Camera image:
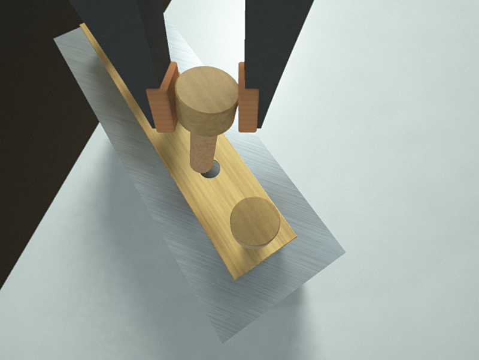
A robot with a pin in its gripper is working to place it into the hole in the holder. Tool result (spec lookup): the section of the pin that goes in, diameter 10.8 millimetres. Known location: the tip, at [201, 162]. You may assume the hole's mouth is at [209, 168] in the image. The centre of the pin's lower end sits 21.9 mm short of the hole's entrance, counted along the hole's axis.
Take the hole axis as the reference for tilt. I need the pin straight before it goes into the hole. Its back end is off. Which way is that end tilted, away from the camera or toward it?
Away from the camera.
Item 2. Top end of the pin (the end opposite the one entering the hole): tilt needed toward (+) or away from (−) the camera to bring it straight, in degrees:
4°
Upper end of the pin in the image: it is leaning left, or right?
right
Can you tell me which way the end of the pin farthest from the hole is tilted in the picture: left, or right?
Right
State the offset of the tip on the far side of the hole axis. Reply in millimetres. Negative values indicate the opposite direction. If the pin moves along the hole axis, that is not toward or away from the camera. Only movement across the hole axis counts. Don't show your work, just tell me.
-5
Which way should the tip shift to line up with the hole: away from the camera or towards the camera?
Away
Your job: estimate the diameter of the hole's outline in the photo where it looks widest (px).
21
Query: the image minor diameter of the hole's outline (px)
20
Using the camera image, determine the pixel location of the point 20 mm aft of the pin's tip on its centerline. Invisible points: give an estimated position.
[203, 138]
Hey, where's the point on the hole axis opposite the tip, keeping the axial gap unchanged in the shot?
[205, 151]
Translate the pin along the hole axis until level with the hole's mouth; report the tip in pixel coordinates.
[206, 178]
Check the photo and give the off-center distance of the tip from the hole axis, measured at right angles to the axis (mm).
6
